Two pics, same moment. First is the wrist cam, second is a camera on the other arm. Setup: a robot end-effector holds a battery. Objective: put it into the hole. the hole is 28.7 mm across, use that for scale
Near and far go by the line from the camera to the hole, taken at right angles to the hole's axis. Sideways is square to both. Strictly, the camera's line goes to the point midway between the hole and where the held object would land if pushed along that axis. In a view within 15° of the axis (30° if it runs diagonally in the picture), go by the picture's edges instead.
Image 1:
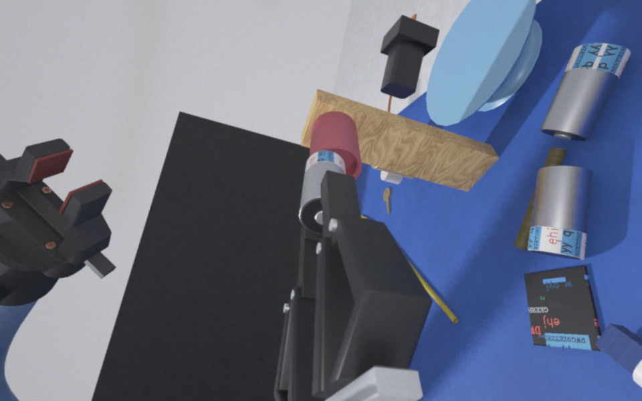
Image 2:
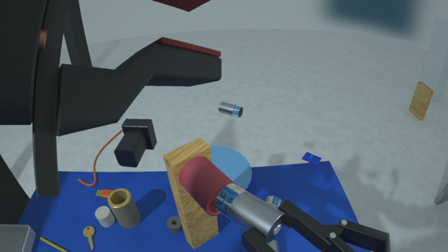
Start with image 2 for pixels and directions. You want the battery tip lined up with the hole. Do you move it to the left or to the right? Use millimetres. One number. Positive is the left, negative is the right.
3
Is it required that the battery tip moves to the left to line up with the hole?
Yes
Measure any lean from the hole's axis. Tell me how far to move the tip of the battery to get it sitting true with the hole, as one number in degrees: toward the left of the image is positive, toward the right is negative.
-9°
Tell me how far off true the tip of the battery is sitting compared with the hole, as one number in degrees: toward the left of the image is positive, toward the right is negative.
9°
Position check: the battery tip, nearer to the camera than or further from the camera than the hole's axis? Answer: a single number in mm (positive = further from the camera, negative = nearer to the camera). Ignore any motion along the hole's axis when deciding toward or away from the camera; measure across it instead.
-6
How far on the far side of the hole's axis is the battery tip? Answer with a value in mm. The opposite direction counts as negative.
-6
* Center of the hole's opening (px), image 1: [335, 168]
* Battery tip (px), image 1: [325, 168]
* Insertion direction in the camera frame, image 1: [0.01, -0.70, 0.71]
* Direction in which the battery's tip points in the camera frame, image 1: [0.02, -0.58, 0.81]
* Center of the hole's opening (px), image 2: [223, 200]
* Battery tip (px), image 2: [225, 197]
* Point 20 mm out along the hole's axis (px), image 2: [238, 215]
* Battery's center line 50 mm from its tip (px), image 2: [276, 228]
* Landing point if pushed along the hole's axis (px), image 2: [223, 194]
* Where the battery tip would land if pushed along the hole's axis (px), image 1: [325, 164]
